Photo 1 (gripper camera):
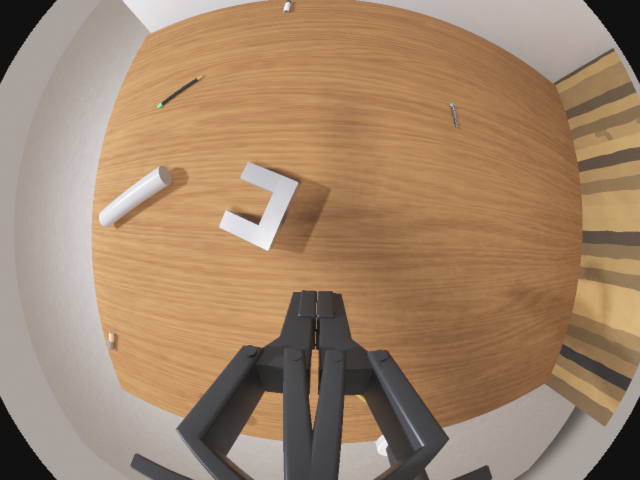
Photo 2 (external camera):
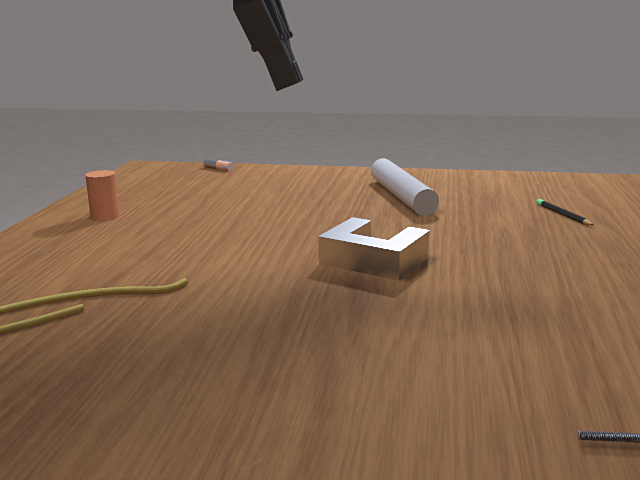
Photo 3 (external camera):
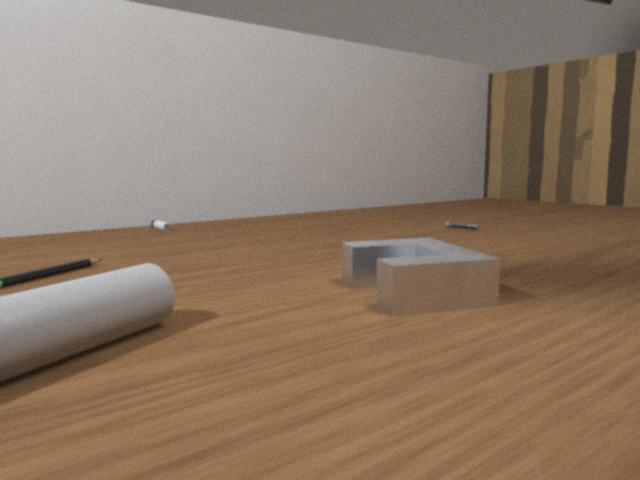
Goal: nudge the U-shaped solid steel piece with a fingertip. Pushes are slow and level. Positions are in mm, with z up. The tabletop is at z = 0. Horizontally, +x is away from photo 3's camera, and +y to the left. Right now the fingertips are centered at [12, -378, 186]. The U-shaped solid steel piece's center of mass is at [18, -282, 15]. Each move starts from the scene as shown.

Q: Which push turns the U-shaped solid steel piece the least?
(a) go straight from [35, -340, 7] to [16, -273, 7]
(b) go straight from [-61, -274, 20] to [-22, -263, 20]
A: (a)

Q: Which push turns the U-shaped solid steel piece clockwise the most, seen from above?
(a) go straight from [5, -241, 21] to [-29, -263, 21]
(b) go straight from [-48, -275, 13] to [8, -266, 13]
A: (b)

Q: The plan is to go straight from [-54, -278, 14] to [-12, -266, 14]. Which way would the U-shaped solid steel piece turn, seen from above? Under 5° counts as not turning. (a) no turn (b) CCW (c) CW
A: c

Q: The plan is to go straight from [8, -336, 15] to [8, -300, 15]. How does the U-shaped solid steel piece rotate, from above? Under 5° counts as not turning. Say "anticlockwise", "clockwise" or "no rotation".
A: clockwise
